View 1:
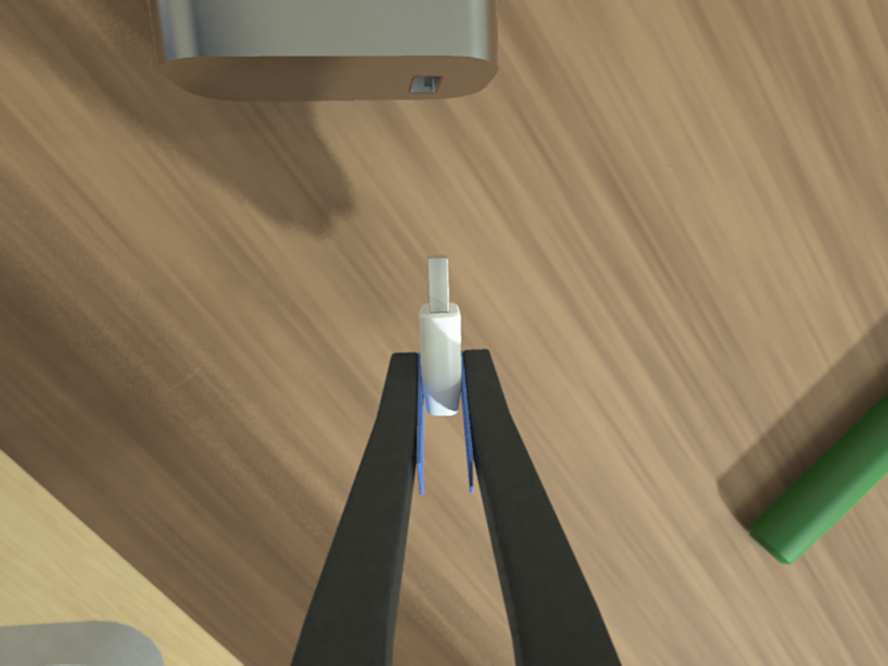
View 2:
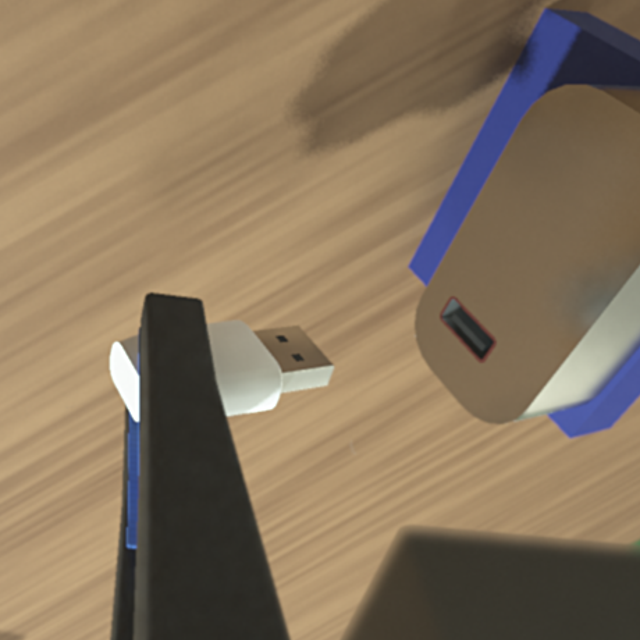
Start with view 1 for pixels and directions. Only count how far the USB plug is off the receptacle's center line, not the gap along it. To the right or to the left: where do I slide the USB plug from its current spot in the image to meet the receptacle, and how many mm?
To the left, 1.1 mm
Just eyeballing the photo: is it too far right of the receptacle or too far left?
It's too far right.
